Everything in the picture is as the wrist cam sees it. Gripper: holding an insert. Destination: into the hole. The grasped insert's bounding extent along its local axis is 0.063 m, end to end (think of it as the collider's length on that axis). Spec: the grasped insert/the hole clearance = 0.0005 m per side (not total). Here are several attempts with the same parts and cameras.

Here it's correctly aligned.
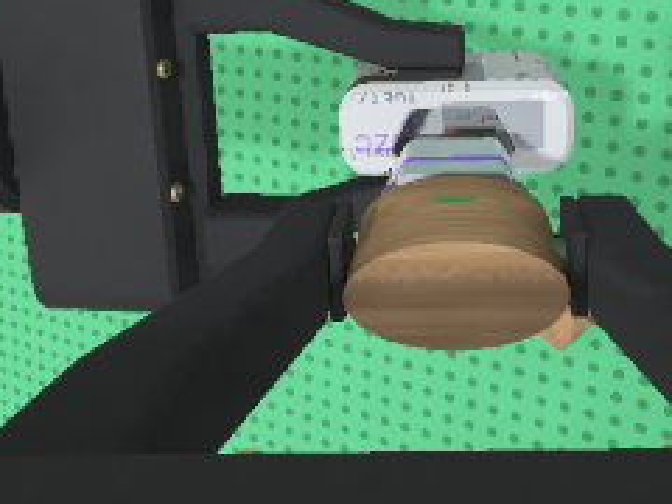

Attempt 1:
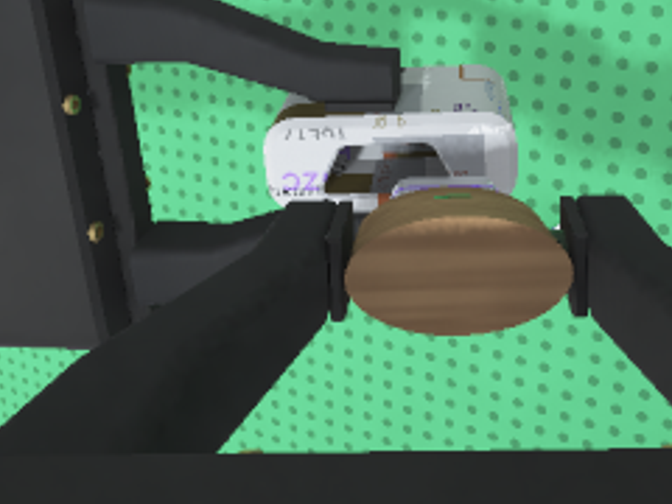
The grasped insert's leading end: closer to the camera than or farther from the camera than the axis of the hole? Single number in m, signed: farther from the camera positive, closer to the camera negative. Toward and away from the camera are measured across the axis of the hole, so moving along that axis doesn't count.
0.004

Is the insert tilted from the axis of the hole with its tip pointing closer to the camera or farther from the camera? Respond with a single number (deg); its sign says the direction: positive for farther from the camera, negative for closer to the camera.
17

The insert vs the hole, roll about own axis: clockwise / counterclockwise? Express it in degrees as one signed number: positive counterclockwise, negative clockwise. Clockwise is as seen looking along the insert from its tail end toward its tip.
-1

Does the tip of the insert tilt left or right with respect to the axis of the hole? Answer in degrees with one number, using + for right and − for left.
-1
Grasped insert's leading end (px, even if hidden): (444, 201)

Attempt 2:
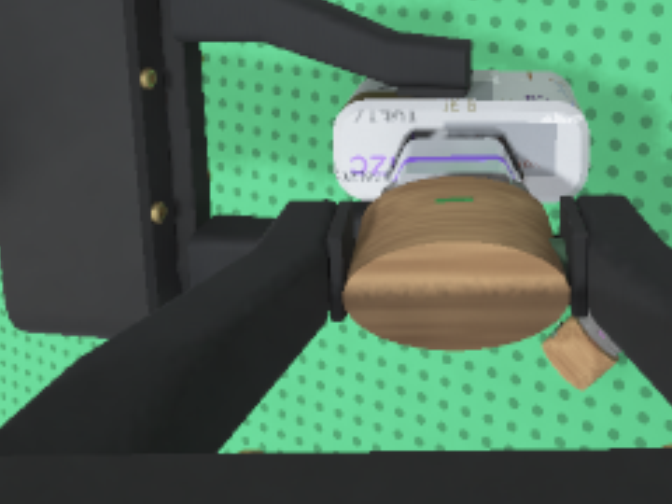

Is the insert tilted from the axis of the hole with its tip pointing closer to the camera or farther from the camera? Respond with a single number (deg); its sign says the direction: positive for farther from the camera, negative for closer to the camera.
-1

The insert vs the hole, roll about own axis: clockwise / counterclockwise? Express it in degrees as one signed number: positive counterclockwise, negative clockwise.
1

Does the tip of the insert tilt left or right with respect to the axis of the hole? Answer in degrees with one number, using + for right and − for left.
-3
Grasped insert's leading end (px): (453, 161)

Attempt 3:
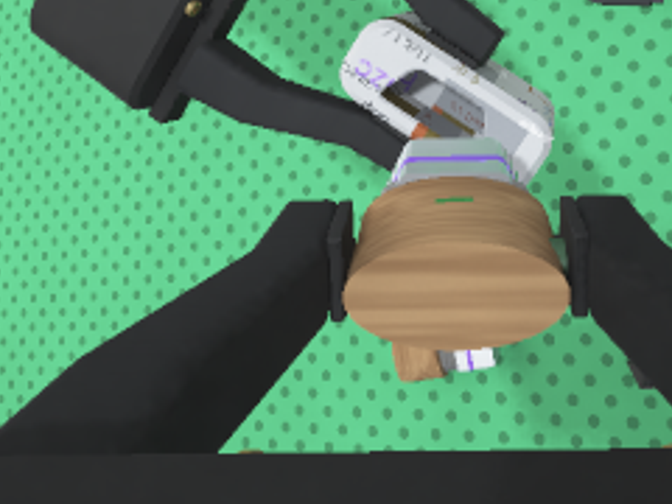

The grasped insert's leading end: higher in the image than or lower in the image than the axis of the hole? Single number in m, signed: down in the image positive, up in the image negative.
0.006

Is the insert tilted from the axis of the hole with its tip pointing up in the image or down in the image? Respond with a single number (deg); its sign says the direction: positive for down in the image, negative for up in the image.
-5

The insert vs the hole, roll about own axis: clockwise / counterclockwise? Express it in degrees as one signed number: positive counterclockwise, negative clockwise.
33

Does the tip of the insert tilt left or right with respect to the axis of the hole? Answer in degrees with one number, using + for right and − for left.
-8
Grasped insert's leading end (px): (453, 161)

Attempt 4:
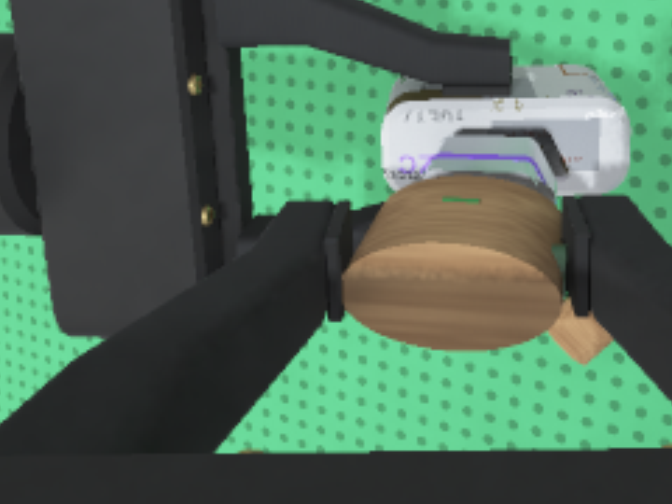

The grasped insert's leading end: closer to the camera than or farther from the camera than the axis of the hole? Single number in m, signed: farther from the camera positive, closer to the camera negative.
-0.003

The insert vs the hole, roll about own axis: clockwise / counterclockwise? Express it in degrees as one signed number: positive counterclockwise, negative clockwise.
0

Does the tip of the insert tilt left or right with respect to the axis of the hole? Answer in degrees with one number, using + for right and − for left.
9
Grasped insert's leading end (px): (489, 159)

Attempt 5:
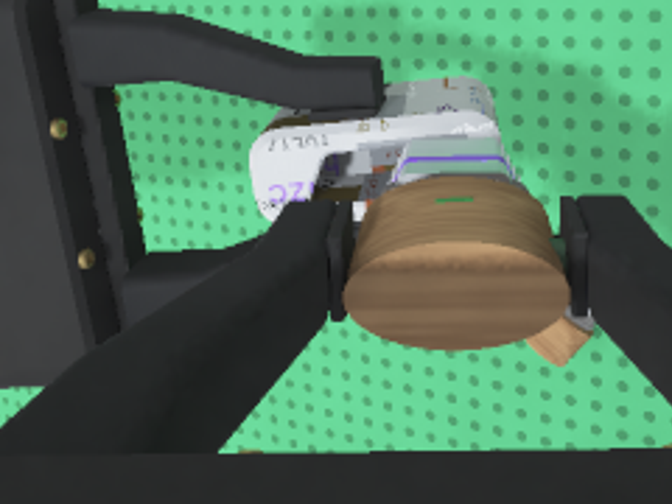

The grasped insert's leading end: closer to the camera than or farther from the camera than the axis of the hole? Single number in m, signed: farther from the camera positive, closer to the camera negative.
-0.007

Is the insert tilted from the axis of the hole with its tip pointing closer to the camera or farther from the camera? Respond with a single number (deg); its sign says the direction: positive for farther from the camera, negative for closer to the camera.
0

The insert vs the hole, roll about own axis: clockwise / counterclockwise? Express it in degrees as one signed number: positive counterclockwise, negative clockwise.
-4

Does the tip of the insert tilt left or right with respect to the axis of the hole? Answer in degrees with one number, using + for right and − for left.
0
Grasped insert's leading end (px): (453, 161)
